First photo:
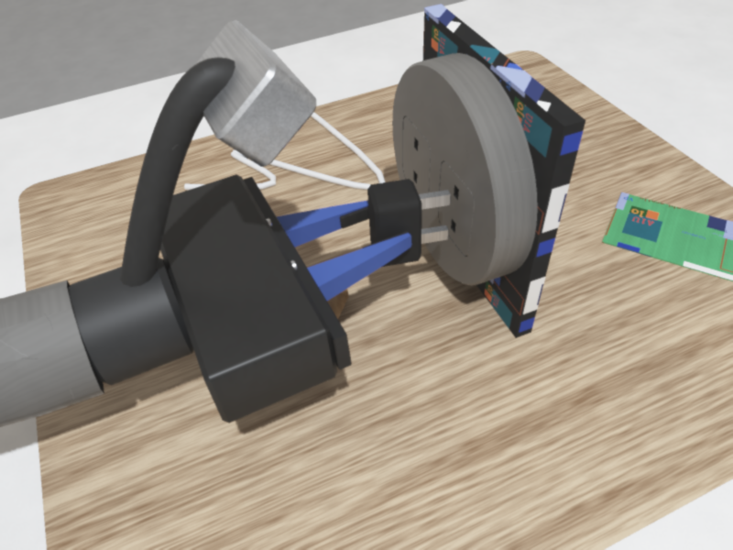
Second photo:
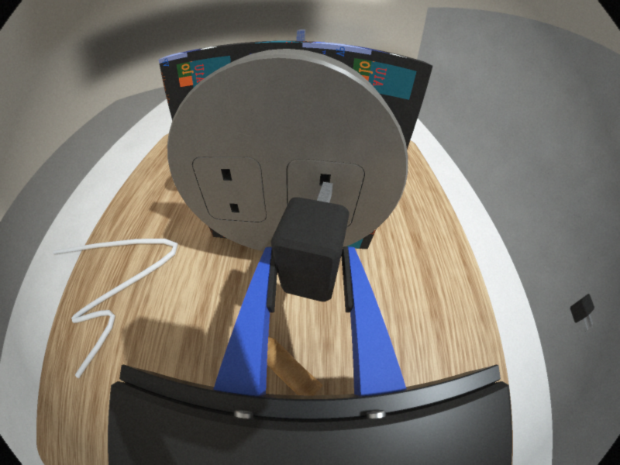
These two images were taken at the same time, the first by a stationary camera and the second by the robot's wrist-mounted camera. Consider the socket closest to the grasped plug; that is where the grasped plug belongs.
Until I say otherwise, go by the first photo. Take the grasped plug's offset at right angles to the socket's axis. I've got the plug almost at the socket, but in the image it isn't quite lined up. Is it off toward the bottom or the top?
bottom

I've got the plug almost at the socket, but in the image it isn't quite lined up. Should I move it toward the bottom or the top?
top

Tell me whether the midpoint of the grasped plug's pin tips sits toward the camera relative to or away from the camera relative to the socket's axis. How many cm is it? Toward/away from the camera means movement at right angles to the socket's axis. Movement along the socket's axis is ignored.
toward, 0.10 cm

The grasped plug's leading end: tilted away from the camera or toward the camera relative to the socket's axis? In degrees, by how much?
toward, 8.4°

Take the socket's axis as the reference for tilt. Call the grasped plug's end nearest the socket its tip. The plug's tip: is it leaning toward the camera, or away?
toward

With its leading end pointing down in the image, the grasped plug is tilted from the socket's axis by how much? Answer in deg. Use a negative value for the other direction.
8.3

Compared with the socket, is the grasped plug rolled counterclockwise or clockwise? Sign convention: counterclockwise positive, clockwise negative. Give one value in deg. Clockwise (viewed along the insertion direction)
3.1
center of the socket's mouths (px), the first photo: (454, 209)
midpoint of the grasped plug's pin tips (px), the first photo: (448, 215)
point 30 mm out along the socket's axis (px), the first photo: (400, 226)
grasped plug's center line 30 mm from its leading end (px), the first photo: (389, 224)
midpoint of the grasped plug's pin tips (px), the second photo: (326, 206)
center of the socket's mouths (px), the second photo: (322, 198)
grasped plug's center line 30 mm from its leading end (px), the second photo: (310, 258)
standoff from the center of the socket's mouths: 0.44 cm
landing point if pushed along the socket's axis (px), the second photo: (326, 199)
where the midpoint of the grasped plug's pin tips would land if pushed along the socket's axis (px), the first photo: (456, 212)
